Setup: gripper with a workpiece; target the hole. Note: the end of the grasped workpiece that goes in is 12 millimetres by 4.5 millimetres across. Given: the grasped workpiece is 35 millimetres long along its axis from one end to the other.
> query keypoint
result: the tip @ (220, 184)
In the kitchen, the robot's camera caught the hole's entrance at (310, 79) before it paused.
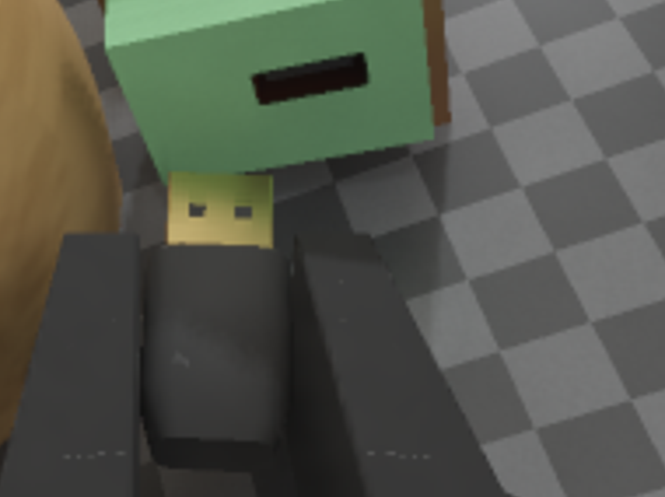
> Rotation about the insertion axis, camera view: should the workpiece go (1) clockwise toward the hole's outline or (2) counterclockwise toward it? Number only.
2
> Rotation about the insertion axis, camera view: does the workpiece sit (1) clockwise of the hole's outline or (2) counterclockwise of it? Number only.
1
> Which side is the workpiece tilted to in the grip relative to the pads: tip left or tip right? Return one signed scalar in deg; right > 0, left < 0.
+3
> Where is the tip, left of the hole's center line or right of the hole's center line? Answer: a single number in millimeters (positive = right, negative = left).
-11
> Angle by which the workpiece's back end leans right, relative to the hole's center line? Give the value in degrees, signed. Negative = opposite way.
-2
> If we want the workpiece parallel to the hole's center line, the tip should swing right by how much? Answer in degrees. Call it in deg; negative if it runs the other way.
-2
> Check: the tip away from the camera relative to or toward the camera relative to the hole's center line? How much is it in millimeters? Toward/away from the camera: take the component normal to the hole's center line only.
away, 10 mm
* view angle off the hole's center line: 46 degrees
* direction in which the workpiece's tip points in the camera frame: [0.06, -0.88, 0.48]
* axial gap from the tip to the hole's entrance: 6 mm
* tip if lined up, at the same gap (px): (313, 118)
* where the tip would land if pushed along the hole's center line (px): (219, 147)
